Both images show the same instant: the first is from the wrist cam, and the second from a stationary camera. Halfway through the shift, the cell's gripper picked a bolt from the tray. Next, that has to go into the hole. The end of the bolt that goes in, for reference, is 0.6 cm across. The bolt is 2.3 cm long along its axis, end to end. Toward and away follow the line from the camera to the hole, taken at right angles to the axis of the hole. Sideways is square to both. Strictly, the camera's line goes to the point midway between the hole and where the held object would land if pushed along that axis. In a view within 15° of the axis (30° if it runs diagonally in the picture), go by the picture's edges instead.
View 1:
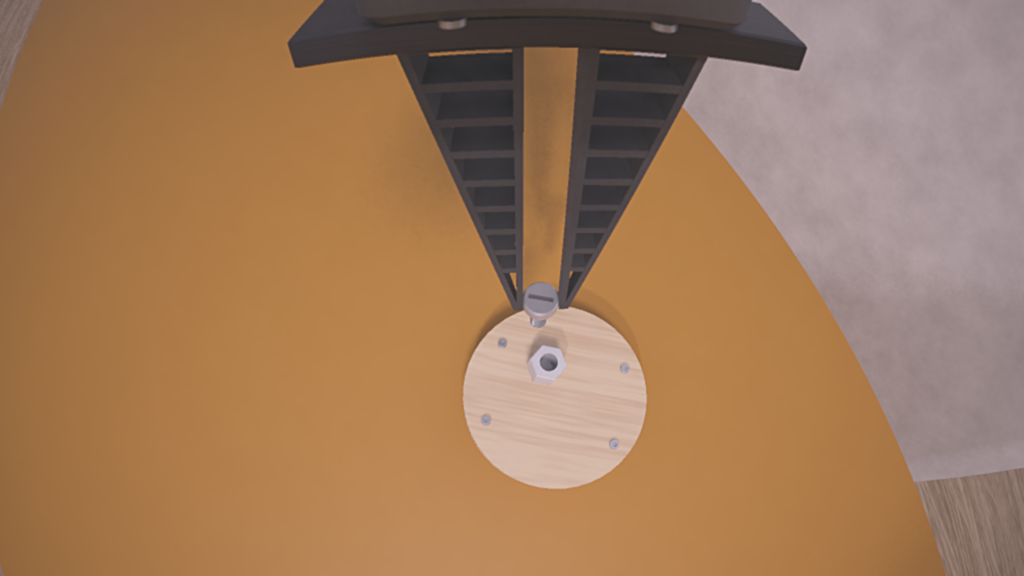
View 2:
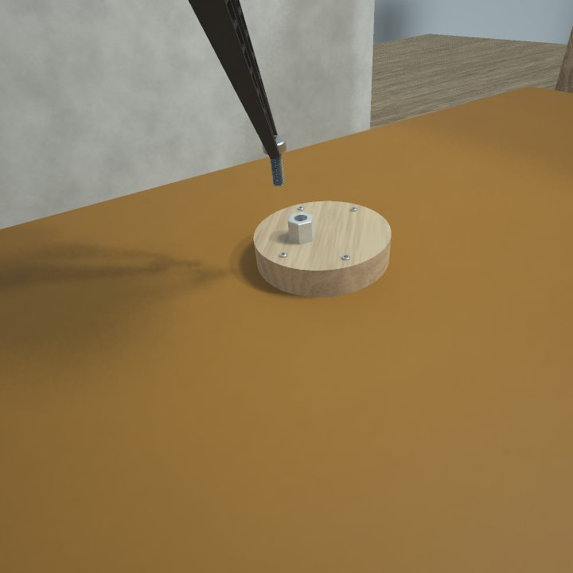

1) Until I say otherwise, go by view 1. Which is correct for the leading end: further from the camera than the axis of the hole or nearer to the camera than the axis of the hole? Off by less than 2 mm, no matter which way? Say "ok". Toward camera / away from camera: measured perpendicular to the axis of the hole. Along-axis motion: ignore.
Further

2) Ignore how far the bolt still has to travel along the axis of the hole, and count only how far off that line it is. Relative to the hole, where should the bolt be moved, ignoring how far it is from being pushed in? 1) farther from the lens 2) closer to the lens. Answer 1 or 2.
2

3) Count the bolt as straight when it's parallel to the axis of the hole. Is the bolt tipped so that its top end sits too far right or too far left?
left

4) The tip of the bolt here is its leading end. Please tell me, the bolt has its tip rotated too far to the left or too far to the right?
Too far to the right.
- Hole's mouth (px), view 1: (548, 362)
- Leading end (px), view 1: (538, 320)
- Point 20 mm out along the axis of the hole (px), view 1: (557, 350)
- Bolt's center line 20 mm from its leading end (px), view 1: (540, 301)
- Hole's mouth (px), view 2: (300, 217)
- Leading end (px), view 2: (278, 183)
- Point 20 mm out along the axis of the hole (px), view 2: (298, 184)
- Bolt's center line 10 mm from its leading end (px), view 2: (276, 165)
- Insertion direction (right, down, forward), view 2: [0.08, 0.80, 0.60]
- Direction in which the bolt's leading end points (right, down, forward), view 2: [0.09, 0.73, 0.68]
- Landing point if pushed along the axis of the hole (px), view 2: (283, 225)
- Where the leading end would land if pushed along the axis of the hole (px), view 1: (529, 338)
